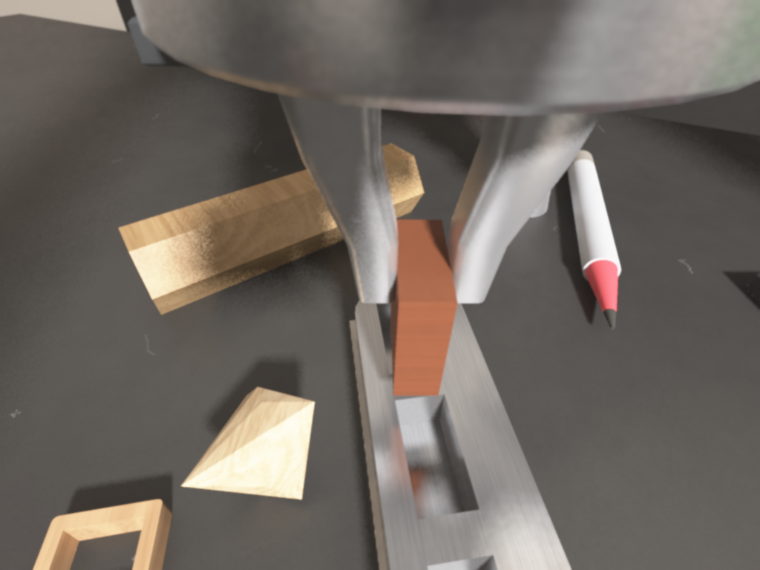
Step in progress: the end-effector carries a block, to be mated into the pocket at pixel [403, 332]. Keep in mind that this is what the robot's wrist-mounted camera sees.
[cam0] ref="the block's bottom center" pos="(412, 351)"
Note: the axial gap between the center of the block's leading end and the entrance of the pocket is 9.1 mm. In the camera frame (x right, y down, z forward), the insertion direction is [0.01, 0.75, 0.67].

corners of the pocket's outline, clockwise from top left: (375, 302), (415, 297), (436, 368), (389, 373)
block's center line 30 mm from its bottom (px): (420, 277)
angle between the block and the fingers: 1 degree
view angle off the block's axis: 36 degrees
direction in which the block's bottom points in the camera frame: [0.00, 0.72, 0.70]
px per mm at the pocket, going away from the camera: 2.3
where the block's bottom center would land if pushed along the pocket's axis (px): (410, 370)

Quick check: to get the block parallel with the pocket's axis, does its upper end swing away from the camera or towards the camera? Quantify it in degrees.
away, 2 degrees

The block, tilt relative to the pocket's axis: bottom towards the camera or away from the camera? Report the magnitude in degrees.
away, 2 degrees

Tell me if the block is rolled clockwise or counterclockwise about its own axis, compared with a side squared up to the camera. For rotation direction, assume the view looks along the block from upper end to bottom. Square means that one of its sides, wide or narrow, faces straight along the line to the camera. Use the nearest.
counterclockwise

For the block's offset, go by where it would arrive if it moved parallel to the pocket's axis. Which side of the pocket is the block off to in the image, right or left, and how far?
Right, 3.1 mm

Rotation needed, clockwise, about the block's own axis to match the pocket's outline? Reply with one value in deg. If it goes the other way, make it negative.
-8

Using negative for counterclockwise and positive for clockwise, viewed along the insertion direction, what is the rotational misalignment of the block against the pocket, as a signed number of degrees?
+8°

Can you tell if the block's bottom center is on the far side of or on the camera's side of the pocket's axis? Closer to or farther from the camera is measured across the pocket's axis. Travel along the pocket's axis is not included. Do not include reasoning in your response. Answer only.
camera's side

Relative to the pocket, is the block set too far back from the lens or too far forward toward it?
Too far forward toward the lens, 15.0 mm.
